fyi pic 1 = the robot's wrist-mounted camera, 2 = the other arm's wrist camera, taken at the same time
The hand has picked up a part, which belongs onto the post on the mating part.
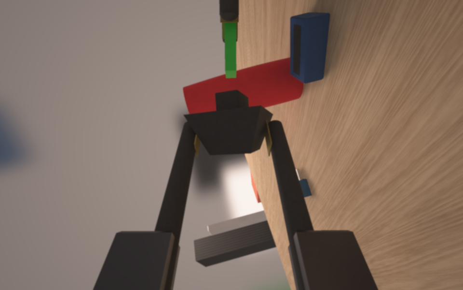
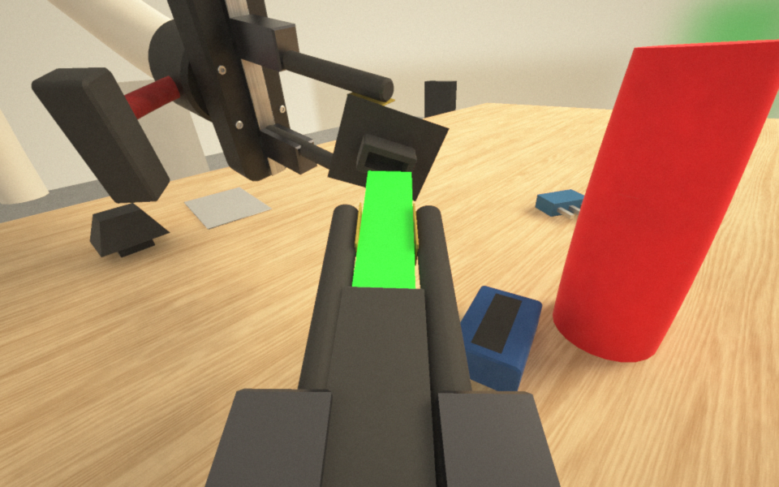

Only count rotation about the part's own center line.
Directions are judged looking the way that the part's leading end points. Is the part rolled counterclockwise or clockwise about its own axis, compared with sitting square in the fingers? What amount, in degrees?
Counterclockwise, 18.3 degrees

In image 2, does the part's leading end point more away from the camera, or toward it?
Toward

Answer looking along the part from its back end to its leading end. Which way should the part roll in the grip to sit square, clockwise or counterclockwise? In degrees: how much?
Clockwise, 18.3 degrees

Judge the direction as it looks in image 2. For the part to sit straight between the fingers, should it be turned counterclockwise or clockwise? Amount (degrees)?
Counterclockwise, 18.3 degrees
